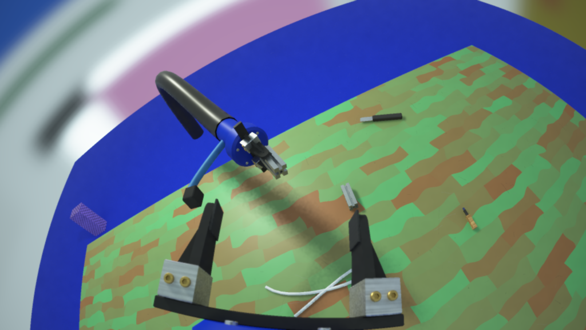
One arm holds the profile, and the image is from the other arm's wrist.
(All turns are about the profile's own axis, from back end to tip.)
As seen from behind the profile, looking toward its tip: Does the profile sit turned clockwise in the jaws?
No
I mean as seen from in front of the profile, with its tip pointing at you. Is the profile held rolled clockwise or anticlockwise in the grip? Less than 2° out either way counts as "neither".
Clockwise
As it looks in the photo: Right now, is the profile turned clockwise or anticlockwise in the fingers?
Clockwise
